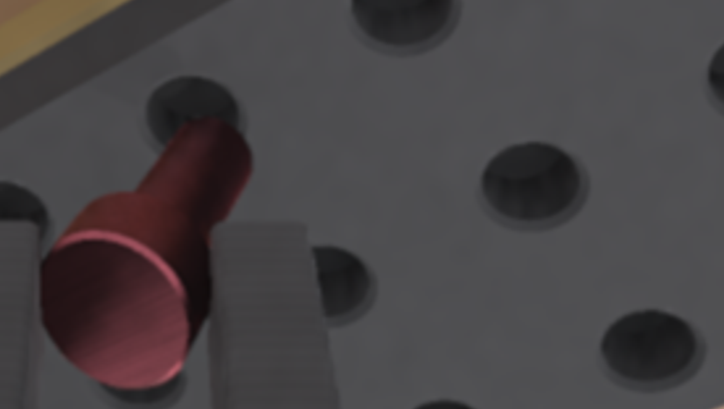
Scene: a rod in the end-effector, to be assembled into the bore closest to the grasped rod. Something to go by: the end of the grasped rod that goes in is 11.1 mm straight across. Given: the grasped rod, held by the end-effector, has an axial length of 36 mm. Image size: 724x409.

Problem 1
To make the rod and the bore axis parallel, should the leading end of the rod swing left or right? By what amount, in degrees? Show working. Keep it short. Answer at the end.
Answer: Leading end at [212, 156]
30 mm back along its center line: [130, 282]
If it were straight, that would be at [203, 327]
The difference has a component of 76.1 px left
At about 9.19 px/mm, that's 76.1 / 9.19 = 8.3 mm
Its tail end leans asin(8.3 / 30) = 16° that way, so its leading end points right
So: 16 degrees left

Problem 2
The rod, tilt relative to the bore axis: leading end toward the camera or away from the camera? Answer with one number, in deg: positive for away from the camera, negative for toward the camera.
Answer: 8

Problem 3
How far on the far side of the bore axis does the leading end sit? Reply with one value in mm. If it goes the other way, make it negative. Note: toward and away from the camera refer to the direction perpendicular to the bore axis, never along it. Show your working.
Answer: Leading end at [212, 156], bore at [192, 120]
Gap along the axis ≈ 12.2 mm
Pushed straight in, it lands at [215, 102]
Its miss has a component of 20.4 px toward the camera
Scale that way ≈ 6.01 px/mm
Offset = 20.4 / 6.01 = 3.4 mm
So: -3.4

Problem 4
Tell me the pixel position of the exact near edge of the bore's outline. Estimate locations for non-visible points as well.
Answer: [194, 80]

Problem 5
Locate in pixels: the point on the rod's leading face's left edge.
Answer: [172, 147]

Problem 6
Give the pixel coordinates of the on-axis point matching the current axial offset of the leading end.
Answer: [187, 175]
